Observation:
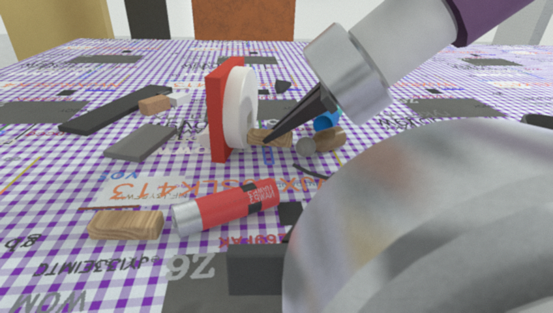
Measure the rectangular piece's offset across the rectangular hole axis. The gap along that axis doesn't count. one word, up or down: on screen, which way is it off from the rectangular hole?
down
